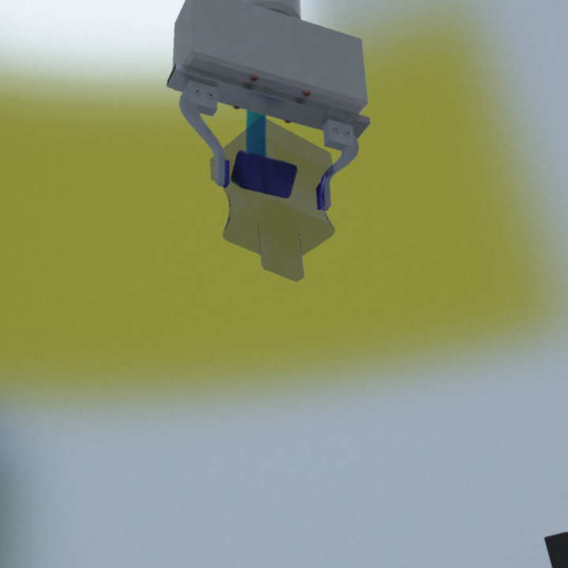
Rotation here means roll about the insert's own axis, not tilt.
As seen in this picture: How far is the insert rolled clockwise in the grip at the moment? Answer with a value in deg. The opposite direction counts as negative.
+18
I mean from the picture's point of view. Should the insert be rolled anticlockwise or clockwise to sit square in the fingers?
Anticlockwise
